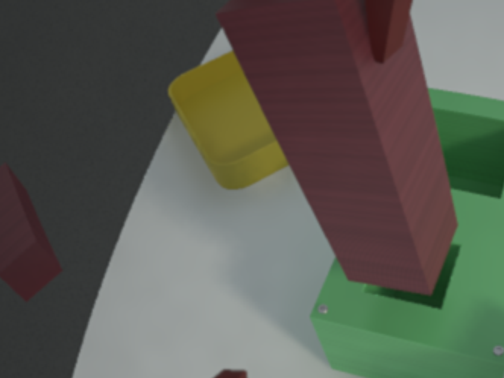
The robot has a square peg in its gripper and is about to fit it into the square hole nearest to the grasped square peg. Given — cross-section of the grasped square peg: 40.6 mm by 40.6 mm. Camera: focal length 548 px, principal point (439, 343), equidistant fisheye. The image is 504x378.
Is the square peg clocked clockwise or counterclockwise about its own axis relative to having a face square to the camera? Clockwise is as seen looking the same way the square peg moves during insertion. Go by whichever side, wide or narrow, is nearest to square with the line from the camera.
Clockwise
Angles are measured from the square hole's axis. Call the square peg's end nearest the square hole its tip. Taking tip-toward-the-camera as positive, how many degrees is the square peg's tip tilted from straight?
4 degrees
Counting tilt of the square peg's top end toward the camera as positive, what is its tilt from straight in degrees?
-4°
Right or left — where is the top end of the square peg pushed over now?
It is pushed over to the left.
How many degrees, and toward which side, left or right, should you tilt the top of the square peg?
9 degrees, right
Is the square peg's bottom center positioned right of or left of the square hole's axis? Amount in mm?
Left, 3.9 mm
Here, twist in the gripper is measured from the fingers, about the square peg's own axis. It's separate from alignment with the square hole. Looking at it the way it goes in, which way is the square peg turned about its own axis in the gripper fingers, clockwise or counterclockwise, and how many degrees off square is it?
11° counterclockwise
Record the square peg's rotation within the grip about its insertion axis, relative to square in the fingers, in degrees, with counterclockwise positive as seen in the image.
+11°
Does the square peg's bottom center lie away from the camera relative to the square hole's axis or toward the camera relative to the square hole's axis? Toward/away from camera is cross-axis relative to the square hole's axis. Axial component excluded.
Toward
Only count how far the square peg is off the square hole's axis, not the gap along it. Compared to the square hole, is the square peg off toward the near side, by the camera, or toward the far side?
Toward the near side, 11.7 mm.
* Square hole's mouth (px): (412, 267)
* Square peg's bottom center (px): (403, 252)
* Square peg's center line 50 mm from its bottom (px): (376, 174)
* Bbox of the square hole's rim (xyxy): [363, 229, 460, 308]
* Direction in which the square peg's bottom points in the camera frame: [0.17, 0.48, 0.86]
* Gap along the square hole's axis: 29.6 mm
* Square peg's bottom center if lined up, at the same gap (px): (410, 231)
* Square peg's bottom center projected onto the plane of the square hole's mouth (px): (406, 286)
